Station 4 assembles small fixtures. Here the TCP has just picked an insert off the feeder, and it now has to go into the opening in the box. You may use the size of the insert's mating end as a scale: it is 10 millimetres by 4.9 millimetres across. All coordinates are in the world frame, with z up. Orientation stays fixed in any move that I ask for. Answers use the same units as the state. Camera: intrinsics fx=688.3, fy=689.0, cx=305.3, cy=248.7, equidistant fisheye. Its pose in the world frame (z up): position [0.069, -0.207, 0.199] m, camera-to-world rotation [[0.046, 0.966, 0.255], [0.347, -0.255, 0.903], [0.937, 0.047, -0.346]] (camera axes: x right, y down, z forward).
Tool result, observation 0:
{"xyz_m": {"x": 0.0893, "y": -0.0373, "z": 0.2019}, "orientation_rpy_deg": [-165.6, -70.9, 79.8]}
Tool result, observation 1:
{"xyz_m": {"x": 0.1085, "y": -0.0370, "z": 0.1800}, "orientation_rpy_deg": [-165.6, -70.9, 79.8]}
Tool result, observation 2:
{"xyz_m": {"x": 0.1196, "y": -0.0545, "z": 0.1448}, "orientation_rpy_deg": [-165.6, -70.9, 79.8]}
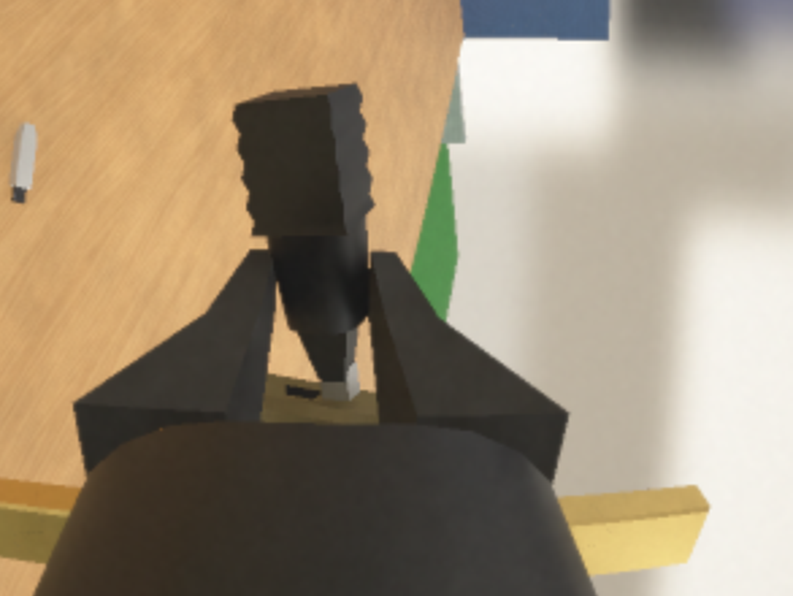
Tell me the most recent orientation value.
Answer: [-165.6, -70.9, 79.8]
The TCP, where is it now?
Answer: {"x": 0.1196, "y": -0.0545, "z": 0.1448}
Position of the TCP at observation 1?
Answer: {"x": 0.1085, "y": -0.0370, "z": 0.1800}
